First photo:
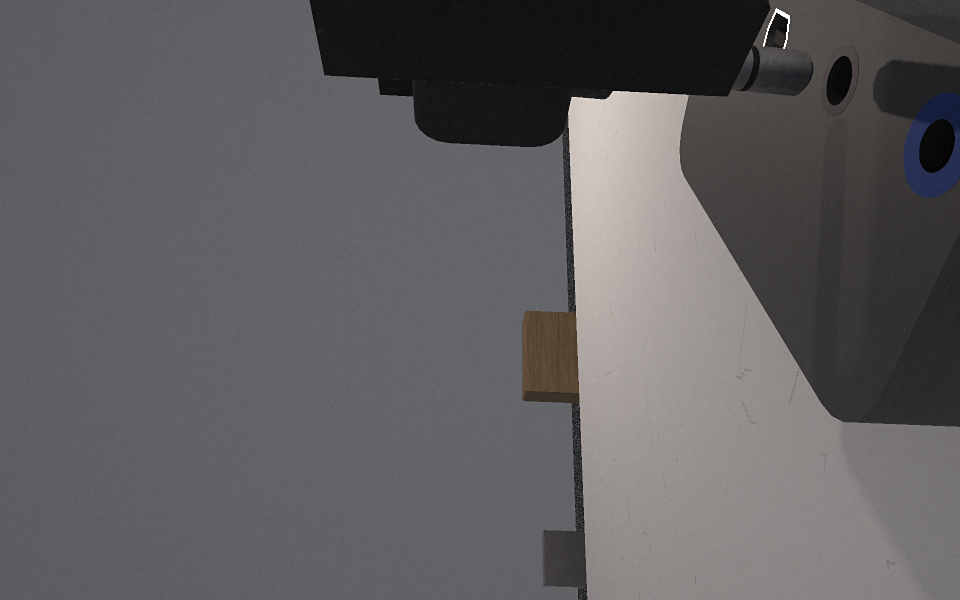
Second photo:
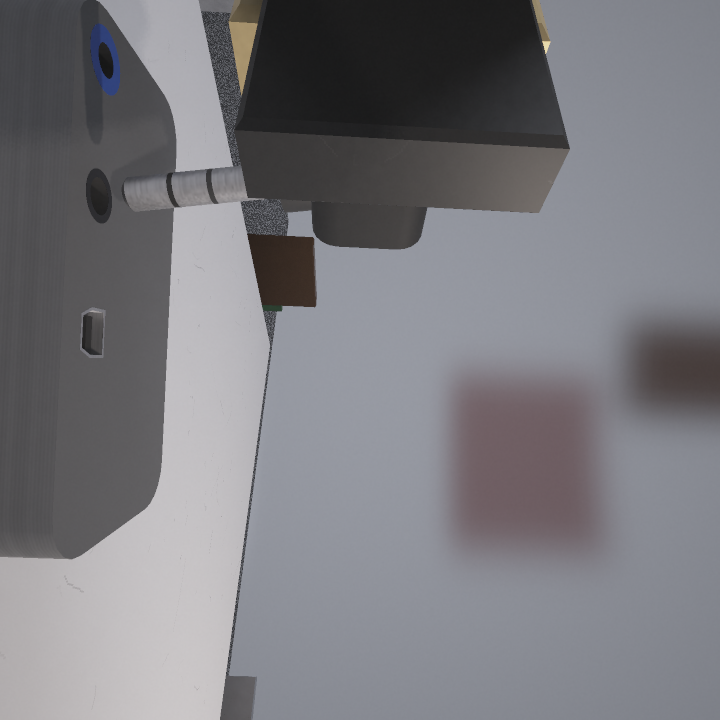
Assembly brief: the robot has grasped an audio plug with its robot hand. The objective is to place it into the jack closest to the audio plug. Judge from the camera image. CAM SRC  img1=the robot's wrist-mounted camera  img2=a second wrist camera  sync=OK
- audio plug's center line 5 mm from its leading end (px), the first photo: [772, 70]
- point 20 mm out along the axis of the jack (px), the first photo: [705, 73]
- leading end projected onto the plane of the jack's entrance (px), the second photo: [97, 193]
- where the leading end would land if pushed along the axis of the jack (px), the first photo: [841, 76]
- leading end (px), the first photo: [803, 74]
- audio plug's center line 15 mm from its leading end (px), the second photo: [204, 187]
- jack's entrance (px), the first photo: [839, 80]
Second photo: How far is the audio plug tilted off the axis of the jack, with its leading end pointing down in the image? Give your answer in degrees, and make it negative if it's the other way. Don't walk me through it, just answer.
8
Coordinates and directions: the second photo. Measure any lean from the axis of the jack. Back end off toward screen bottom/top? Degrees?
Toward screen top, 8°
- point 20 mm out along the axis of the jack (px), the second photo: [203, 201]
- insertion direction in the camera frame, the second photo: [-1.00, -0.04, -0.03]
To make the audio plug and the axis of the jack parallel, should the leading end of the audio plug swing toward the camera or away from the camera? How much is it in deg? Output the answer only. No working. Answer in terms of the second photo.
2 degrees toward
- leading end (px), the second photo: [127, 194]
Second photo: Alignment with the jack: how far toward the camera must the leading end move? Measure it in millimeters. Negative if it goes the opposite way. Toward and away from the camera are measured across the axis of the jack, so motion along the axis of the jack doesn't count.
-0.7
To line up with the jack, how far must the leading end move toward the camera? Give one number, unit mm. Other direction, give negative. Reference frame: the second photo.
-0.7
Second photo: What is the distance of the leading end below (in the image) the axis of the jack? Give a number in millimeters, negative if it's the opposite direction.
-0.6
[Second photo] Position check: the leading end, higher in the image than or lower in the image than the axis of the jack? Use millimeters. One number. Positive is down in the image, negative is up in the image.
-0.6
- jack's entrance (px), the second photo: [99, 196]
